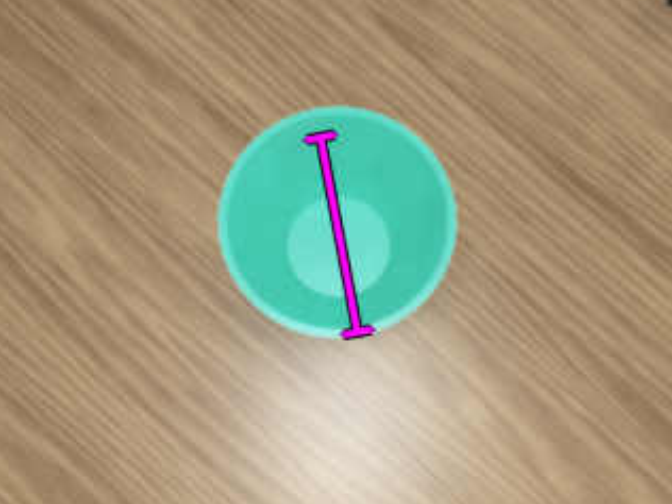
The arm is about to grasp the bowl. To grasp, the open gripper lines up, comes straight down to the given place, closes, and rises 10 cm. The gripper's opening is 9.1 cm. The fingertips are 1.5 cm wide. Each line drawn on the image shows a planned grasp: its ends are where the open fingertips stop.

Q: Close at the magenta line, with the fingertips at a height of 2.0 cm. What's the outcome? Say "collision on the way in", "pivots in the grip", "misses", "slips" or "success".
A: collision on the way in
